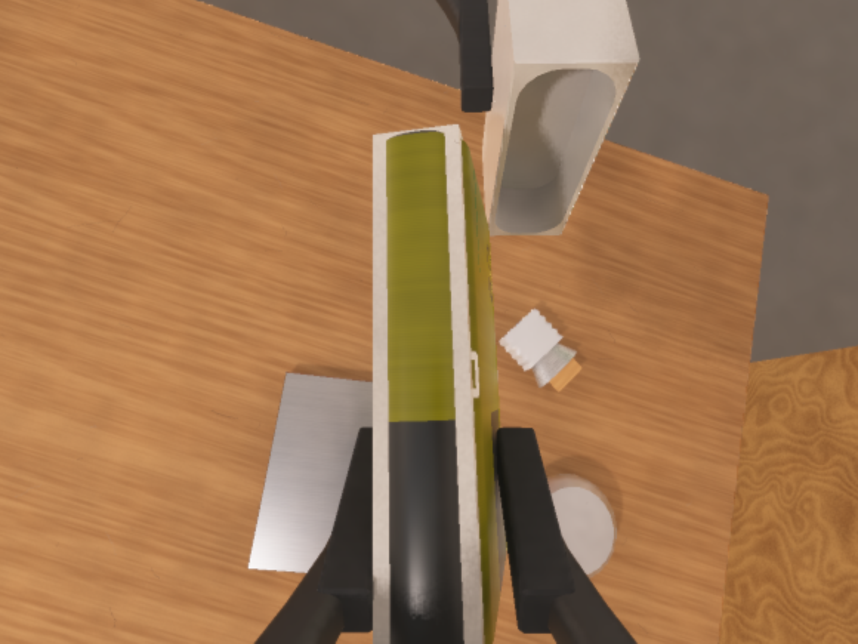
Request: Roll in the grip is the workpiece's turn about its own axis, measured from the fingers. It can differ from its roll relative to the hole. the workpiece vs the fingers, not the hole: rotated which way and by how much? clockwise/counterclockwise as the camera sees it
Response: counterclockwise, 10°

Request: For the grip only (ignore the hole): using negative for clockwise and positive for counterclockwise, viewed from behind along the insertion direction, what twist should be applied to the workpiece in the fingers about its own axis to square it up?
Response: -10°

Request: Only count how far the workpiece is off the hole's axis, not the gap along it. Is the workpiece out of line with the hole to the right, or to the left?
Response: left

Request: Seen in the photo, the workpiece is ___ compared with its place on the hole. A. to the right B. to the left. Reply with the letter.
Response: B

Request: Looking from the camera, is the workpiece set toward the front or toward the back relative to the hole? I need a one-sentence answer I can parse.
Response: It is set toward the front.

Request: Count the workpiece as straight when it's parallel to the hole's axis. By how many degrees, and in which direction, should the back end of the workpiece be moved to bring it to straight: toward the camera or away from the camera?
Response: 11°, toward the camera

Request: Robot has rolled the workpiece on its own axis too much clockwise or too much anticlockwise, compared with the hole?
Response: anticlockwise
